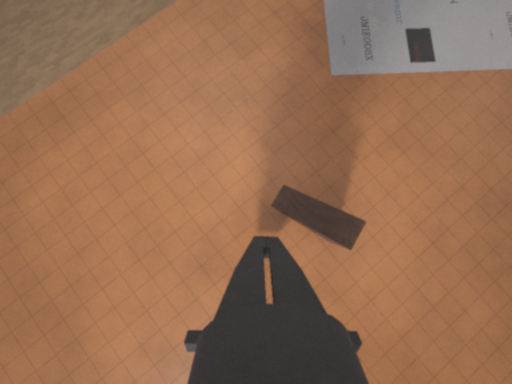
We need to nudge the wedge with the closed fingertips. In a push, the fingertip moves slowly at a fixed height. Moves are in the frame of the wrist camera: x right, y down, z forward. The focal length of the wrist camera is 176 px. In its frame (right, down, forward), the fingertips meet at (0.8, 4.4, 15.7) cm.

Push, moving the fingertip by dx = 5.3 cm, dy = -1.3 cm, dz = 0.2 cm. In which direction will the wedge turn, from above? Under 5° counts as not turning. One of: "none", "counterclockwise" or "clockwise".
counterclockwise

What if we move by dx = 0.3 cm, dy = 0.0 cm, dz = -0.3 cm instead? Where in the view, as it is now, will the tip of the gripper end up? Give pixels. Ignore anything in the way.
(269, 242)

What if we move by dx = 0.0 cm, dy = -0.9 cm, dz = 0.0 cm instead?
(265, 231)

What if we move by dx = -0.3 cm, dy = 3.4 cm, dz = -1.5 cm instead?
(263, 288)
